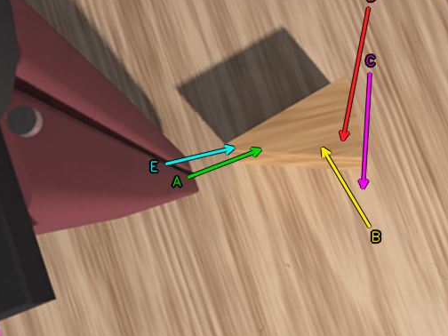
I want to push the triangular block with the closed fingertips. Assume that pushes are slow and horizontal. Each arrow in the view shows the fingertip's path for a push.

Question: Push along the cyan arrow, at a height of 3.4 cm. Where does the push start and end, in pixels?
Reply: From (166, 163) to (233, 147)

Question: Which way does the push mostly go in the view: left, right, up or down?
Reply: right

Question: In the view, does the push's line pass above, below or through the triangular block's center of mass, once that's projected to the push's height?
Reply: Through it

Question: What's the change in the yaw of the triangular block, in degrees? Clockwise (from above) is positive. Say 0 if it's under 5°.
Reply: 0
